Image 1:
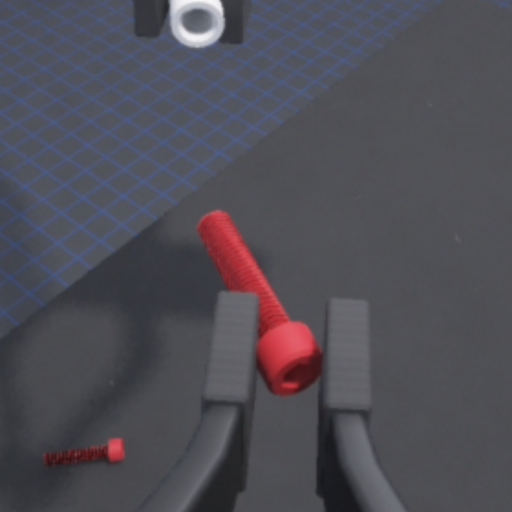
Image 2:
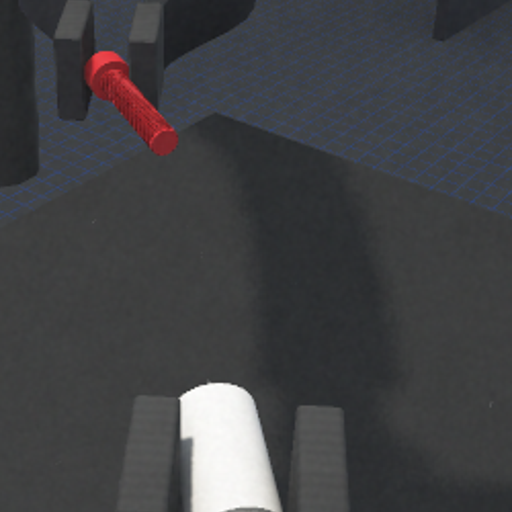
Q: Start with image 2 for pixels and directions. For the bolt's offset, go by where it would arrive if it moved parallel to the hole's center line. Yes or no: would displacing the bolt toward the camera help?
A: No
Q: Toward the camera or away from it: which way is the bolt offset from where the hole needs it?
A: Toward
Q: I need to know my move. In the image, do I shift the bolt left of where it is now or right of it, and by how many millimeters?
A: Left of it, 2 mm
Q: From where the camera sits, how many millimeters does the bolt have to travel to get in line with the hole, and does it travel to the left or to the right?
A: 2 mm, to the left
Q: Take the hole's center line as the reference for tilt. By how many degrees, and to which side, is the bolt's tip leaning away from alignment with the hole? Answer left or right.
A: 17 degrees, right
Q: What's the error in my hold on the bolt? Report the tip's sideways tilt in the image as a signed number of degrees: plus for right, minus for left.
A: 17°
